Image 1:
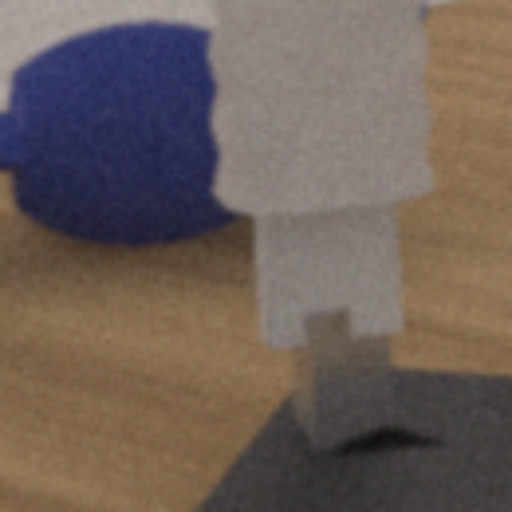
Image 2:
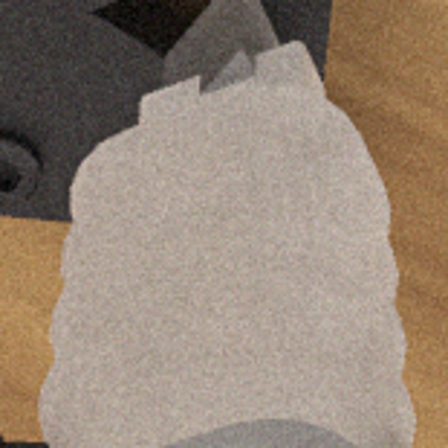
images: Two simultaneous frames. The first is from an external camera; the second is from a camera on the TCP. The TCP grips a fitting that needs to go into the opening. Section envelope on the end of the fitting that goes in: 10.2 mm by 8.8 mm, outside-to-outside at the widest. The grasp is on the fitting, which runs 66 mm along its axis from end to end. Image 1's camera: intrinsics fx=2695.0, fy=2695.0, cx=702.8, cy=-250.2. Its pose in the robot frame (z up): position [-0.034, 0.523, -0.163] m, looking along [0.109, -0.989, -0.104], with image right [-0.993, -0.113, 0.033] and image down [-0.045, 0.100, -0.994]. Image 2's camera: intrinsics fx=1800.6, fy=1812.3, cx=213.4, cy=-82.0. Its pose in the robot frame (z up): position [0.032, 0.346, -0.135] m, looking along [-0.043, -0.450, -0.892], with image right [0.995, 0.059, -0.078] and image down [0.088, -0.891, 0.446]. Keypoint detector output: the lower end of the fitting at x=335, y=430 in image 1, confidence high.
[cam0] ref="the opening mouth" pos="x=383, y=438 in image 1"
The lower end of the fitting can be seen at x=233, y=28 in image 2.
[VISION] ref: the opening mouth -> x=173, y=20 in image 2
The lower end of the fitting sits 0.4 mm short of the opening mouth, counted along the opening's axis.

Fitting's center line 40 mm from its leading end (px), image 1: x=317, y=26

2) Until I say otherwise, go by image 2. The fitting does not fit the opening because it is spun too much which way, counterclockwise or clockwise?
counterclockwise

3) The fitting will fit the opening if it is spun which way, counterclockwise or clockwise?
clockwise
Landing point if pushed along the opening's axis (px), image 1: x=335, y=434
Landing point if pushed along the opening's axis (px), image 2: x=233, y=26
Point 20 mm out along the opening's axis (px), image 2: x=145, y=164
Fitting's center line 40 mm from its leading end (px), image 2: x=227, y=367
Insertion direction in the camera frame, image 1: [-0.03, 0.99, 0.10]

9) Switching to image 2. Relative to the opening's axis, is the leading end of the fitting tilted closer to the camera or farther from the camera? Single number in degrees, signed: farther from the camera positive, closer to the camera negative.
0.9
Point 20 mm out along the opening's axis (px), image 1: x=387, y=237

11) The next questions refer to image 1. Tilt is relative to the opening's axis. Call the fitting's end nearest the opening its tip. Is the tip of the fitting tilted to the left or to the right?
The tip is tilted to the right.

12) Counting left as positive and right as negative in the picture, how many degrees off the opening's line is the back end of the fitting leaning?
3.5°
